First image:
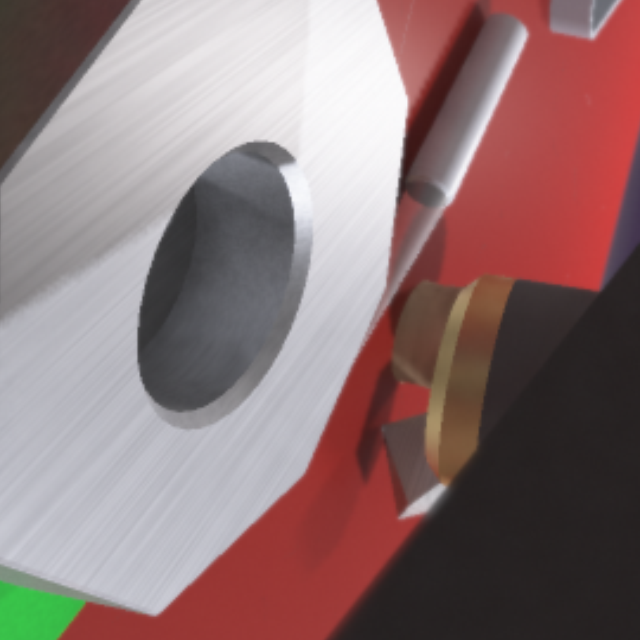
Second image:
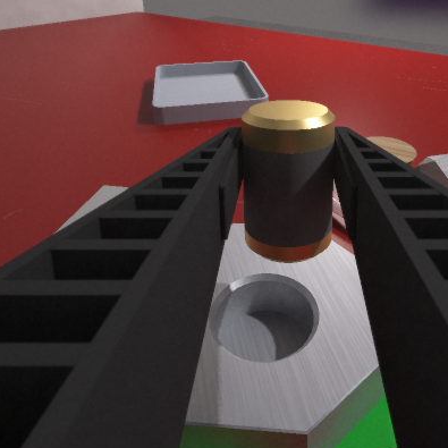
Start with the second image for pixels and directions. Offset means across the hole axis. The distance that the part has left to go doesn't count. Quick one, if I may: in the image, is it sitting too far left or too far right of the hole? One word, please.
right
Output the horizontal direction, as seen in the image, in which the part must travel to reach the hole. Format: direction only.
left
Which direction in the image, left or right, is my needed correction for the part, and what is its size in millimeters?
Left, 7 mm
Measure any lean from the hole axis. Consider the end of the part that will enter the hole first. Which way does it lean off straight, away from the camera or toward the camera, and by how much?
Toward the camera, 7°
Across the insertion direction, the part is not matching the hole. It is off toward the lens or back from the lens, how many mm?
Back from the lens, 2 mm.
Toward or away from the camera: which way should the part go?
Toward the camera
